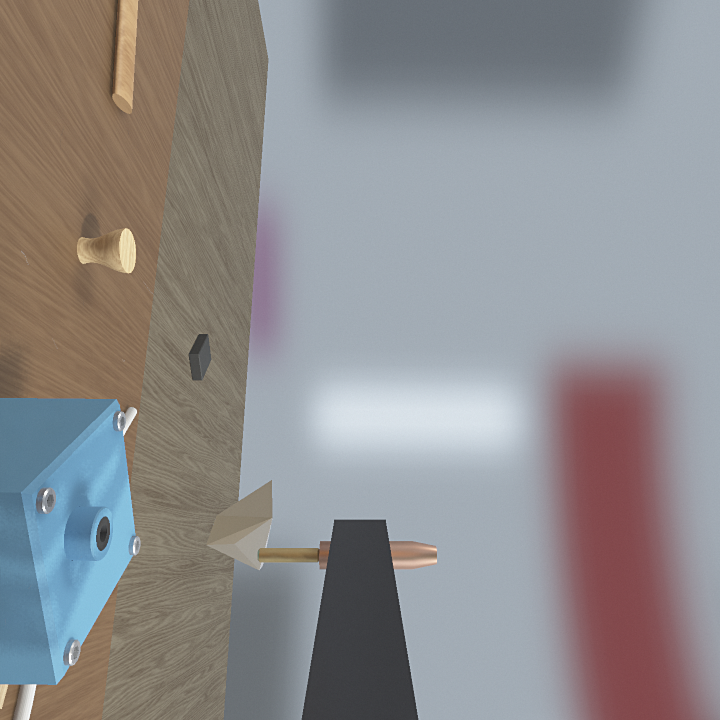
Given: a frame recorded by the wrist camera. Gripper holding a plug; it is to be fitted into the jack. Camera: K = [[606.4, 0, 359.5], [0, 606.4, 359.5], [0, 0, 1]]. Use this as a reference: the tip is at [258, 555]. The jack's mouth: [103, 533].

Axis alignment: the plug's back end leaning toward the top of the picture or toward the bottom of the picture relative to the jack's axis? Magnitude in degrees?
1 degree up

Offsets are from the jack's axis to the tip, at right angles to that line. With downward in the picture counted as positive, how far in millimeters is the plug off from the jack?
+5 mm

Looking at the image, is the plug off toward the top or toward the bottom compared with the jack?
It's off toward the bottom of the image.

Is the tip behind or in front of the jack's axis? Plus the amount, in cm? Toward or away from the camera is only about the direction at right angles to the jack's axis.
0.9 cm behind

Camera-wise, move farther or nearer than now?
Nearer

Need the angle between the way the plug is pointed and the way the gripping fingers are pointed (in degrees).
90

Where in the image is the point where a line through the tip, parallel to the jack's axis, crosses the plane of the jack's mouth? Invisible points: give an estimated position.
[113, 553]
